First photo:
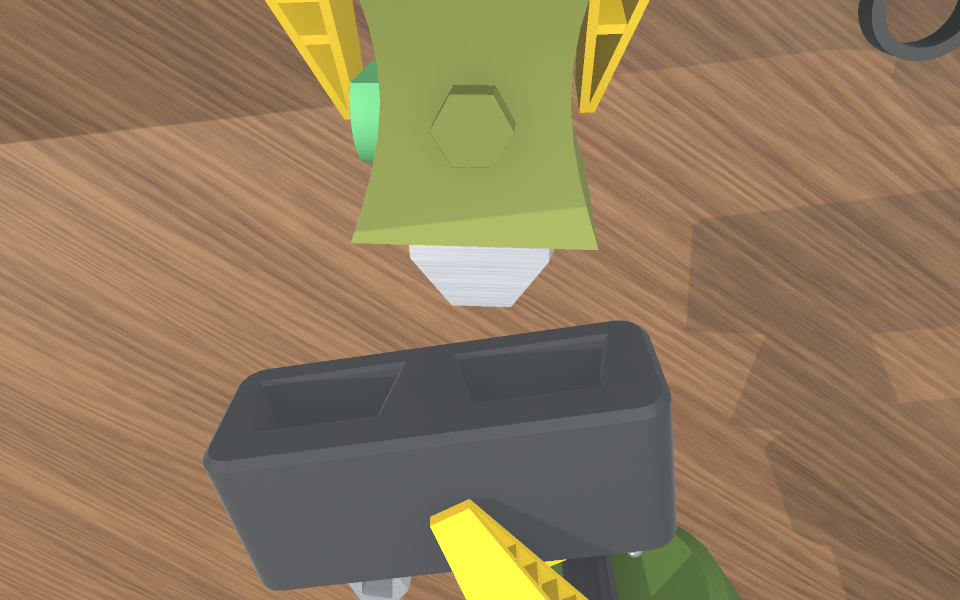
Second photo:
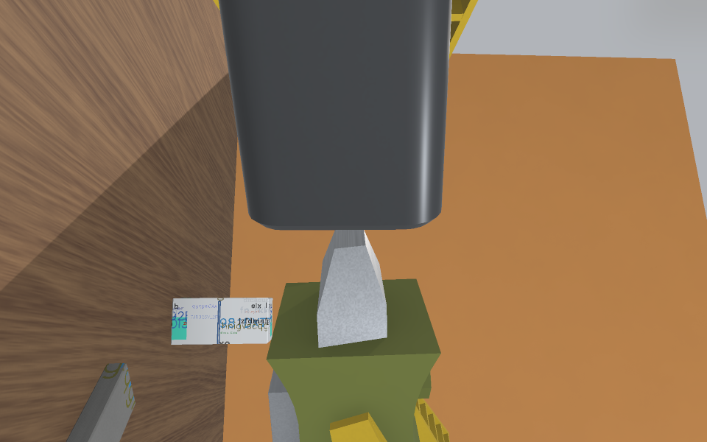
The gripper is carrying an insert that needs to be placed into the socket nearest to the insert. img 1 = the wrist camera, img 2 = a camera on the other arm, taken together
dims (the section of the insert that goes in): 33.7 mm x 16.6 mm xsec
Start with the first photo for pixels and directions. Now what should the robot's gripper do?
Swing the insert's tail end 9° to the left, pivoting on its tip. Turn it 4° anticlockwise, as seen from its tail end. Move the insert 8 mm to the right. Then slide it straight in.
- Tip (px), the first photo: (482, 296)
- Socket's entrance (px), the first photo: (531, 368)
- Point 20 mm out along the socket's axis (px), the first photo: (519, 291)
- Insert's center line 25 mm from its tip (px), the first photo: (481, 184)
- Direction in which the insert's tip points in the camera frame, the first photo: [0.01, 0.86, 0.51]
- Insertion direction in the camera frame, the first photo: [0.17, 0.85, 0.50]
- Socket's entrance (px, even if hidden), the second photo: (343, 175)
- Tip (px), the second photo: (349, 237)
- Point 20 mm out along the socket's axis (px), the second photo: (346, 252)
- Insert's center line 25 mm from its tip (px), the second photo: (352, 324)
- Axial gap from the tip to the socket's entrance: 20 mm
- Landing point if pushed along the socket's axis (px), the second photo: (346, 163)
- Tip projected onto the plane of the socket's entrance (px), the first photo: (497, 373)
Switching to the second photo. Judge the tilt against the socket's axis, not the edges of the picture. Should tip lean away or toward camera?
toward
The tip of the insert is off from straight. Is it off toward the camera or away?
away
